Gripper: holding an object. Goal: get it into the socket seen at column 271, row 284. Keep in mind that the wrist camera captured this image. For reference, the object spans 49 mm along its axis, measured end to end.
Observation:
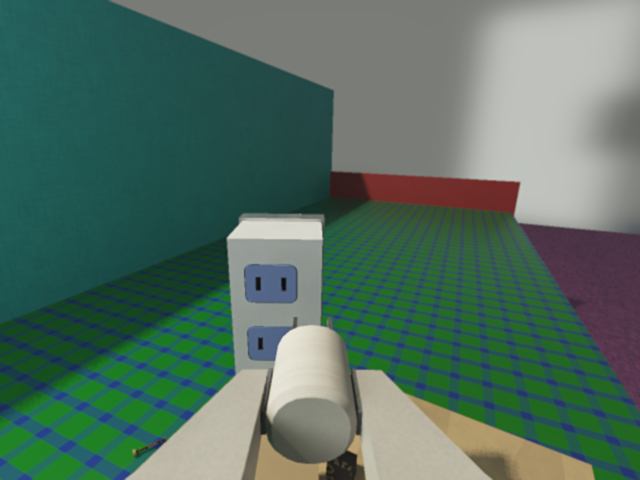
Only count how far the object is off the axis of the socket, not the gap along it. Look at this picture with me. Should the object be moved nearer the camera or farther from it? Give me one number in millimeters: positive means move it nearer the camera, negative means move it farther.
-5.1 mm
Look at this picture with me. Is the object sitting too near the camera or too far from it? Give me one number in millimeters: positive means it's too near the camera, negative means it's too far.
+5.1 mm
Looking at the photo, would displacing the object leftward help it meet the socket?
Yes
